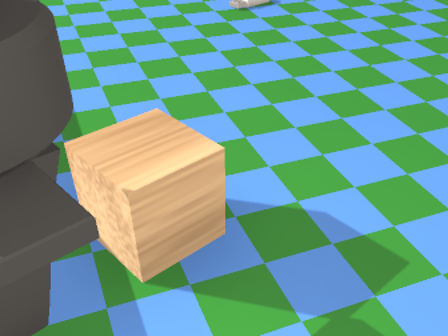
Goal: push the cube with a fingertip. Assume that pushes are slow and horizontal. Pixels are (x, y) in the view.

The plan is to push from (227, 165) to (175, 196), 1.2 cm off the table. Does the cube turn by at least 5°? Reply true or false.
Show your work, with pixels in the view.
In the view, it goes mostly left.
The center of mass is at (150, 191). Projected to the push's height, it's at (152, 210).
The push's line passes through the center of mass.
Pushing left, through the center of mass, slides it with almost no turn.
Answer: false
